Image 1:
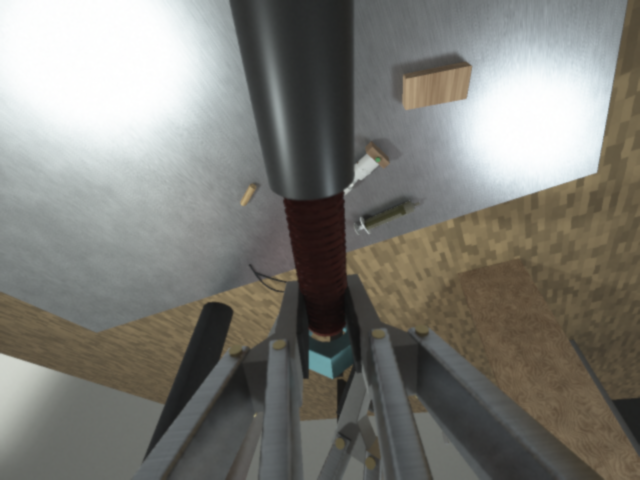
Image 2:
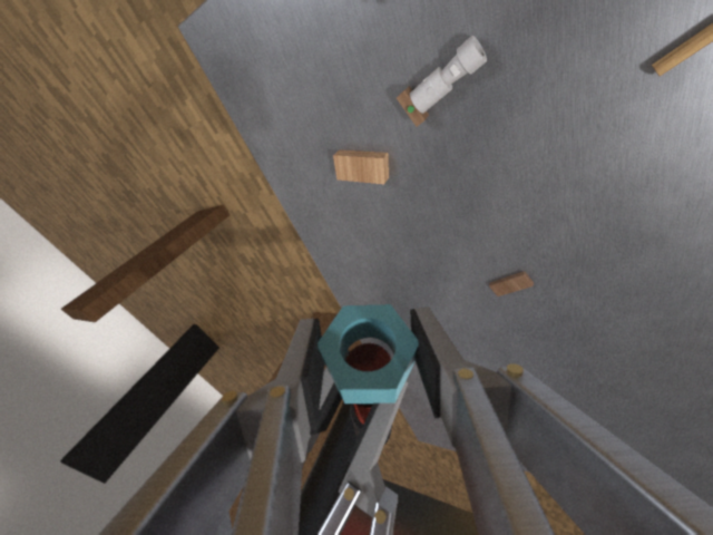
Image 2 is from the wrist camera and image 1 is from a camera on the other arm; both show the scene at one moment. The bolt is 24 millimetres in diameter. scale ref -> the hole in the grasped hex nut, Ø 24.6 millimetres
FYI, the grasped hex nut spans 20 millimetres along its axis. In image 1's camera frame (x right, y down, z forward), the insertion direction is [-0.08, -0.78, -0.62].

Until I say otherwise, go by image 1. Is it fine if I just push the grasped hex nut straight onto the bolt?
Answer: Yes. It's lined up and straight, so slide it straight on.
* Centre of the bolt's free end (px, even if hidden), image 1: (326, 318)
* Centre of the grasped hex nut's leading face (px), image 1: (326, 322)
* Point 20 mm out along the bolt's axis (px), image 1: (328, 339)
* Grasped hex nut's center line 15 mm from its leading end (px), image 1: (328, 337)
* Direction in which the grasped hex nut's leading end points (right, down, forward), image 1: [-0.09, -0.79, -0.61]
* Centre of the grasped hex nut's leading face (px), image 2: (369, 361)
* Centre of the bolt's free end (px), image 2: (368, 364)
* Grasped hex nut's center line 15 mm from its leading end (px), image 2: (368, 348)
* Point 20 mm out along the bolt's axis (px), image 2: (367, 346)
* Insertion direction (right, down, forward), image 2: [0.06, 0.62, 0.78]
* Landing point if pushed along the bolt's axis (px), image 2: (369, 363)
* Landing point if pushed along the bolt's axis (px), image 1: (326, 318)

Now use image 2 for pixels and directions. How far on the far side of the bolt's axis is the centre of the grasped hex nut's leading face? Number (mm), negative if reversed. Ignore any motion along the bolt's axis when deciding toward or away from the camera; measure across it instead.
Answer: 0.1
